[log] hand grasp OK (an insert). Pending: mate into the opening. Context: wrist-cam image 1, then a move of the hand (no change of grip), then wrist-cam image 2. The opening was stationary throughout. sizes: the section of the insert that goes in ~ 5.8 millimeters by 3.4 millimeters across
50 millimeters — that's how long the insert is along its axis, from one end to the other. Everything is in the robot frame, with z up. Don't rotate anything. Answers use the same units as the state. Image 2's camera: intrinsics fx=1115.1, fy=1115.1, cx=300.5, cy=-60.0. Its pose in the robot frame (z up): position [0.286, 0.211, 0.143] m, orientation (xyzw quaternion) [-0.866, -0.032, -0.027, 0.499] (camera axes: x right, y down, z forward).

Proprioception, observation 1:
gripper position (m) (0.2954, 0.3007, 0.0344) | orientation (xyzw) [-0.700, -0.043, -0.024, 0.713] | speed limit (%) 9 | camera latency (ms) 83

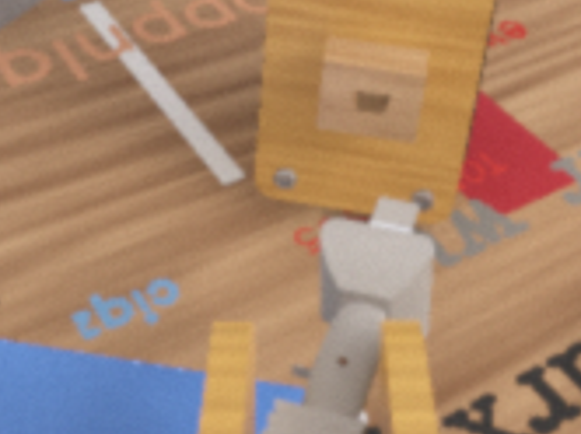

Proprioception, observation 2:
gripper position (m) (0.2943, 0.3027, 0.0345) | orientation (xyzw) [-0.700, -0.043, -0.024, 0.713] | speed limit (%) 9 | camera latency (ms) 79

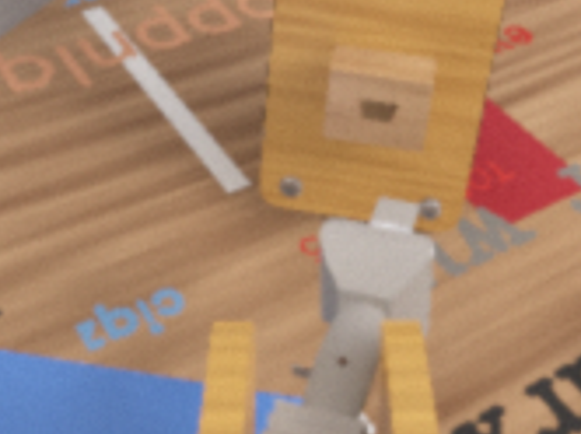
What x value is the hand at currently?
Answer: 0.2943 m
